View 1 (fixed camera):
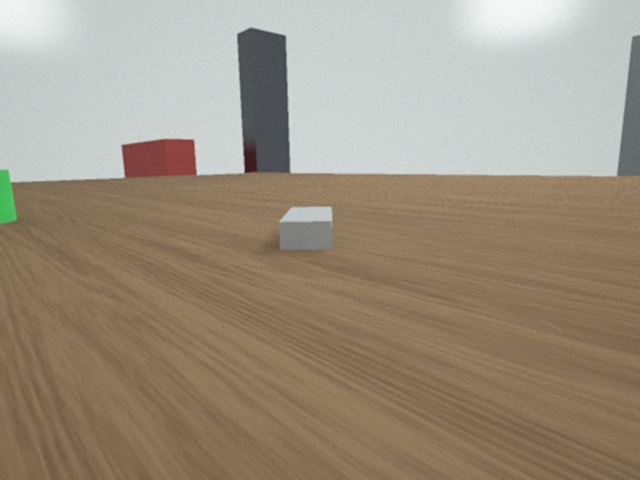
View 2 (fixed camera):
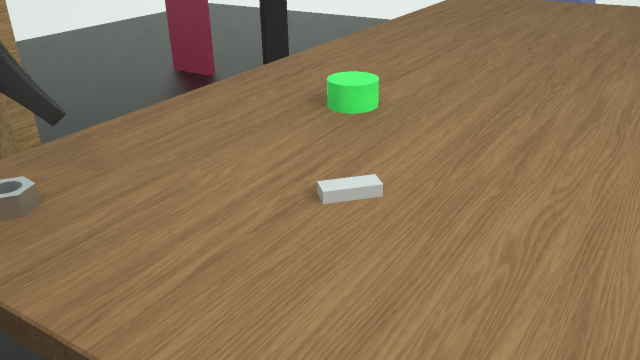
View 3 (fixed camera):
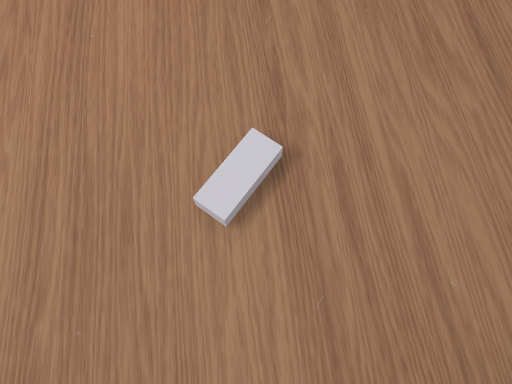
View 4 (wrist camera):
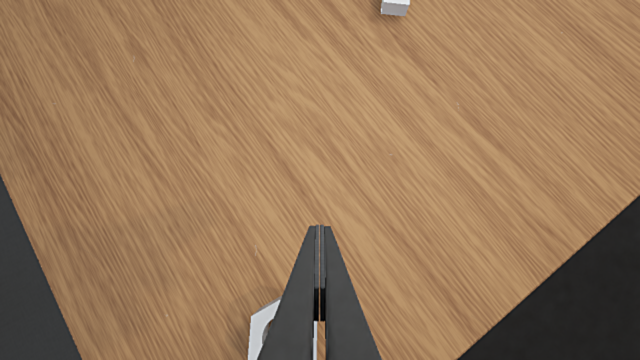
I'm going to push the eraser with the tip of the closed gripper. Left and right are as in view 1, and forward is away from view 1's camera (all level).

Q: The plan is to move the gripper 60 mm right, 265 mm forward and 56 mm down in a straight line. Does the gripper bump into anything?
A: No
